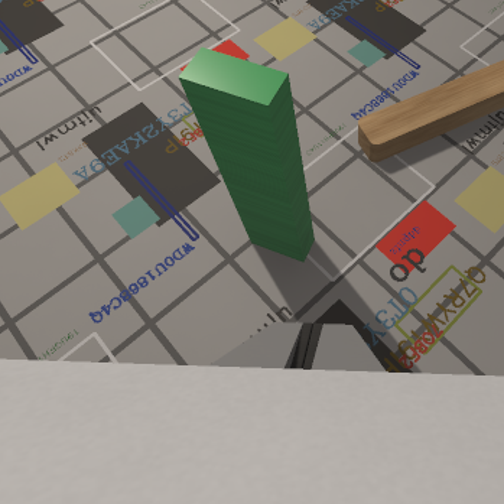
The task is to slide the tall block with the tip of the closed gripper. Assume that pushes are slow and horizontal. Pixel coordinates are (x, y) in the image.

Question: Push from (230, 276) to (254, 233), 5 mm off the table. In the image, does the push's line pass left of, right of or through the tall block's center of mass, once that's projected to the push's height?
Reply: Left of it

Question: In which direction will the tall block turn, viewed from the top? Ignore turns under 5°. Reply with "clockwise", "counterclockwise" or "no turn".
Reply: clockwise
